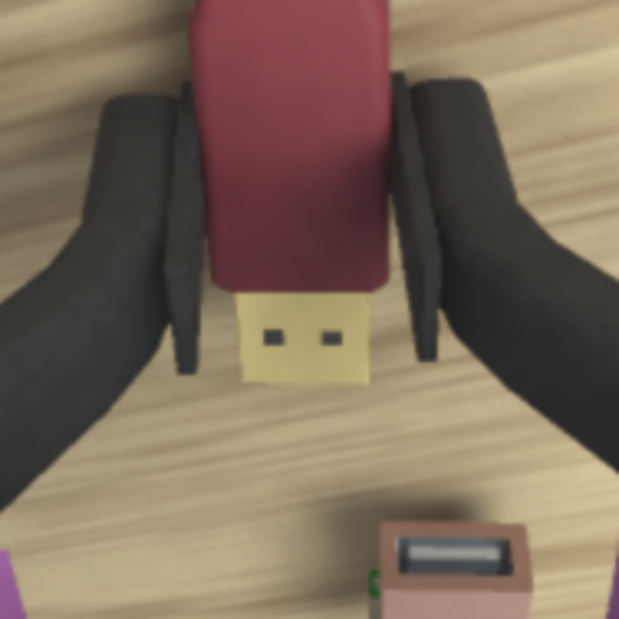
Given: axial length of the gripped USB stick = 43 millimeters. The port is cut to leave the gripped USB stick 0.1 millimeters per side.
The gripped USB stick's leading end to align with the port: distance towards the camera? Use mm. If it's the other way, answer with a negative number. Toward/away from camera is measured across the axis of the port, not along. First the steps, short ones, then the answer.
Tip at [305, 369], port at [454, 555]
Gap along the axis ≈ 27.8 mm
Pushed straight in, it lands at [315, 547]
Its miss has a component of 4.5 px away from the camera
Scale that way ≈ 7.93 px/mm
Offset = 4.5 / 7.93 = 0.6 mm
Answer: 0.6

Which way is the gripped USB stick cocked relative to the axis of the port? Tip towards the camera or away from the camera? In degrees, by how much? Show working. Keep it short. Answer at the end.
Tip at [305, 369]
30 mm back along its center line: [293, 91]
If it were straight, that would be at [292, 108]
The difference has a component of 19.0 px away from the camera
At about 6.88 px/mm, that's 19.0 / 6.88 = 2.8 mm
Its rear end leans asin(2.8 / 30) = 5° that way, so its tip points towards the camera
Answer: 5° towards
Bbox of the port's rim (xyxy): [397, 536, 514, 576]
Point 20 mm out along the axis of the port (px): [462, 431]
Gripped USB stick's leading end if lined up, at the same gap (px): [465, 375]
